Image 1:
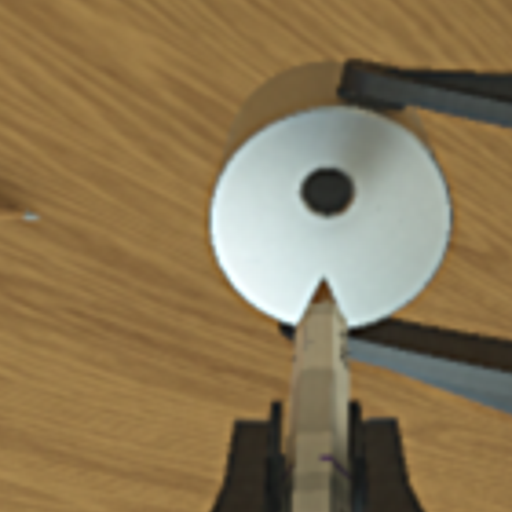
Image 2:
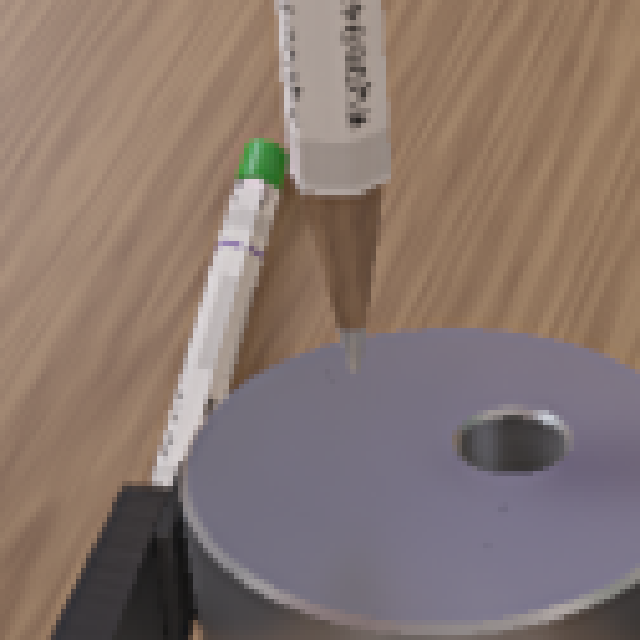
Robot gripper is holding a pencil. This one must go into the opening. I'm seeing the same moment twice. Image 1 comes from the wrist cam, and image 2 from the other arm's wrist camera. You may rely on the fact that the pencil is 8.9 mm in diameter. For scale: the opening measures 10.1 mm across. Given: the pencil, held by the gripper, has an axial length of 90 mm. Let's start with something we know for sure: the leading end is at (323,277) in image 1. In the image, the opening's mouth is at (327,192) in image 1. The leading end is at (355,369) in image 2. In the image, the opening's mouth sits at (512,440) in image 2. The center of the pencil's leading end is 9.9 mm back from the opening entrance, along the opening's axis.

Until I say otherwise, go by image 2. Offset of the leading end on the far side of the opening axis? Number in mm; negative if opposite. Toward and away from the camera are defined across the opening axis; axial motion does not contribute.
-2.1

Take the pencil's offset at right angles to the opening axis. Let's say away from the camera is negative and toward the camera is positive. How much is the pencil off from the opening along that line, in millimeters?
+2.1 mm

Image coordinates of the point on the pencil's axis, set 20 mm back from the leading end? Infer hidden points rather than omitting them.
(340,166)

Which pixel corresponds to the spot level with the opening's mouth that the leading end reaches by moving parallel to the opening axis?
(360,456)

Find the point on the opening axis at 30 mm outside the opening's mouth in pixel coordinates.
(510,153)

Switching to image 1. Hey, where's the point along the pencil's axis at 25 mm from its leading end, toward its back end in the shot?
(321,337)

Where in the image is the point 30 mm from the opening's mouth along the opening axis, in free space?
(330,249)

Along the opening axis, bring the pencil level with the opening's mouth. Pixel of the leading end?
(323,257)

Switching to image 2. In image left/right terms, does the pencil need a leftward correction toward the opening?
No

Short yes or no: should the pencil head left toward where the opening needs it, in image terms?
No
